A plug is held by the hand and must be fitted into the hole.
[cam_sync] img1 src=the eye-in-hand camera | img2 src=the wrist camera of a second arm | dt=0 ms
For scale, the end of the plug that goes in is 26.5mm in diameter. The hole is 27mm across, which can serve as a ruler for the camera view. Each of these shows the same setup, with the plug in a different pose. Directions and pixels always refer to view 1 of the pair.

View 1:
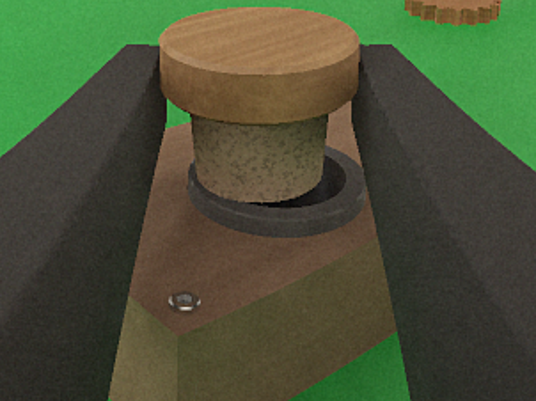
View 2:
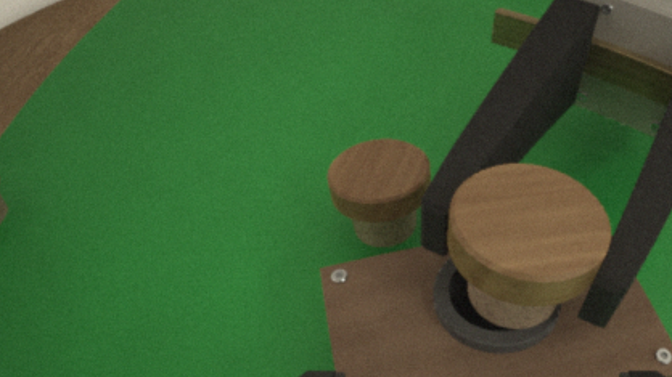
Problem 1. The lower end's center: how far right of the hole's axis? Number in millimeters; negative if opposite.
-4
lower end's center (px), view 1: (259, 171)
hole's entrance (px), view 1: (278, 173)

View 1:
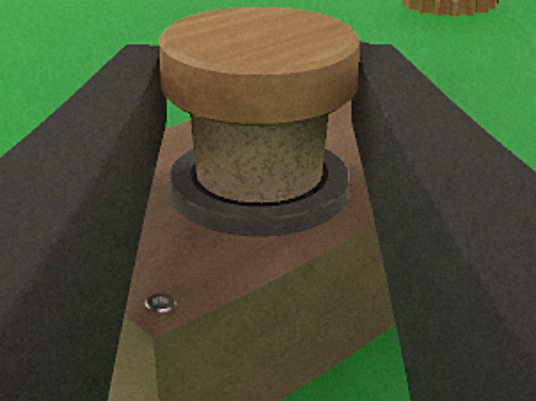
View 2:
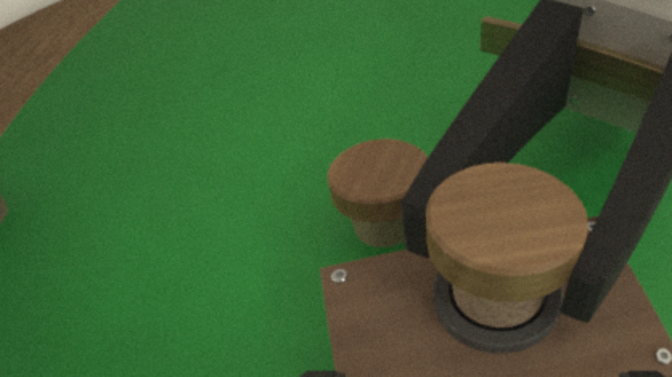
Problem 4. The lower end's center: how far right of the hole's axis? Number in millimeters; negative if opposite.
0
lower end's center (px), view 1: (259, 171)
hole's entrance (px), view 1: (259, 172)
